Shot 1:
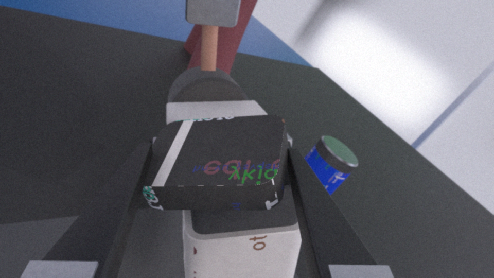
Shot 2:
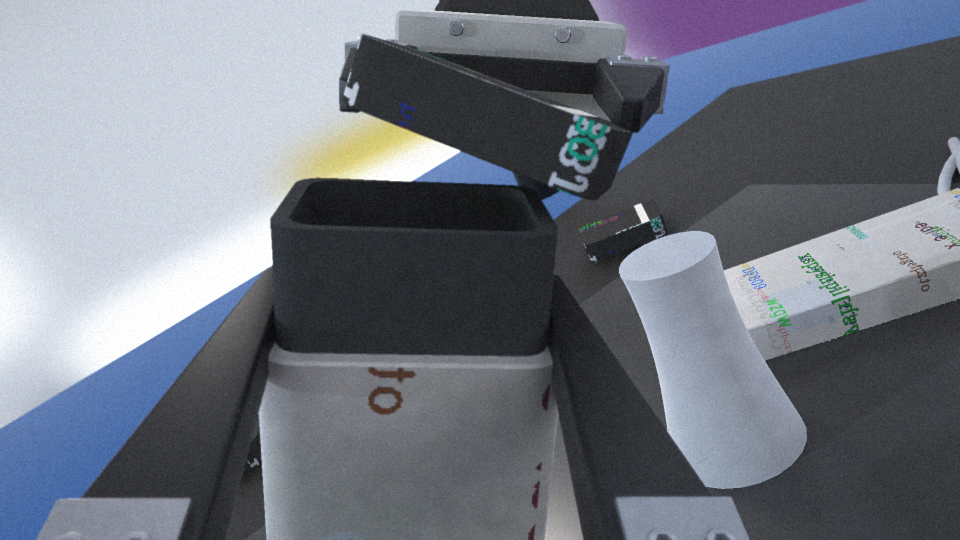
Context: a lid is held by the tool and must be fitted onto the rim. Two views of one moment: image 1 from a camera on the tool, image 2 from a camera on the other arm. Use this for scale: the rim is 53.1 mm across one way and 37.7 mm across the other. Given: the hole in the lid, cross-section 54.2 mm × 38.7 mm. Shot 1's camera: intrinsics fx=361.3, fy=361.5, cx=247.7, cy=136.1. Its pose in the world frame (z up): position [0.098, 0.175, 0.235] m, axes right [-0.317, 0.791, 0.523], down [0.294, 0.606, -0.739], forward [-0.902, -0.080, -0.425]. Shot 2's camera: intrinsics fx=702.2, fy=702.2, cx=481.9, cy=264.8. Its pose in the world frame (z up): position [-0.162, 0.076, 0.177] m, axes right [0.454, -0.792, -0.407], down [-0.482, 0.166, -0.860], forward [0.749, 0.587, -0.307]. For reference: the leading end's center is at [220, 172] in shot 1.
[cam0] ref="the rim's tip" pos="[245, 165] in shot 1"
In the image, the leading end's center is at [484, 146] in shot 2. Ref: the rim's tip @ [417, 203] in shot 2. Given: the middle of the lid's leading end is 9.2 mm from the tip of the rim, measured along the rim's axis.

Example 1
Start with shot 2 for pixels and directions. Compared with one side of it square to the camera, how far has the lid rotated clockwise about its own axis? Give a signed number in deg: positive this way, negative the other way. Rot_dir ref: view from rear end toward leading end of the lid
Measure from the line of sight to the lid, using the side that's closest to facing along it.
13.8

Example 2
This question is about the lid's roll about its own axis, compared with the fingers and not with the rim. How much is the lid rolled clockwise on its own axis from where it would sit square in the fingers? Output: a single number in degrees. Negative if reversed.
11.8

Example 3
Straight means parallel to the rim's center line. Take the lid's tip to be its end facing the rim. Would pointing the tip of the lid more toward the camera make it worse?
Yes

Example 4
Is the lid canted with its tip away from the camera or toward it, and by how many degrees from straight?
Tip toward the camera, 3.2°

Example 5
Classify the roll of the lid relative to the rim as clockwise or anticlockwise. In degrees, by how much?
21.6° clockwise

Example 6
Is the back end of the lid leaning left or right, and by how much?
Right, 16.2°

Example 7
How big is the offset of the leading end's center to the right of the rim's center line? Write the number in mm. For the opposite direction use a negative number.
14

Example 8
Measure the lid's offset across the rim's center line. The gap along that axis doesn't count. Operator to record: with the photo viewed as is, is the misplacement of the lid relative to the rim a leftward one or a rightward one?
Rightward

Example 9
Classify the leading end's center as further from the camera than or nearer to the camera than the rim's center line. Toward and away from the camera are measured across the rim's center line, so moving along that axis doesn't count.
Further

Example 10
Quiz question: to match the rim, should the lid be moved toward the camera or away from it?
Toward it

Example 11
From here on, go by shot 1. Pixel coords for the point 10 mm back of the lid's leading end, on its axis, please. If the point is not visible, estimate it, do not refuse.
[214, 155]

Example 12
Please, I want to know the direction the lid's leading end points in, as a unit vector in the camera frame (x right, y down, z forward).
[0.20, 0.77, 0.61]

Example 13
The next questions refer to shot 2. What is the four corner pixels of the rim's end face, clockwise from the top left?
[299, 176], [533, 185], [563, 236], [263, 227]

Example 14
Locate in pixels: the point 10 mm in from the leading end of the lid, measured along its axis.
[499, 103]

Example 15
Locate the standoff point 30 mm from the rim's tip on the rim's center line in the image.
[421, 49]

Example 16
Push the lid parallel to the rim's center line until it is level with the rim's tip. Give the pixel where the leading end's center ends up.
[481, 187]

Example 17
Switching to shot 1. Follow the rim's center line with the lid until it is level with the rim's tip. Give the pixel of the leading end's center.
[220, 188]
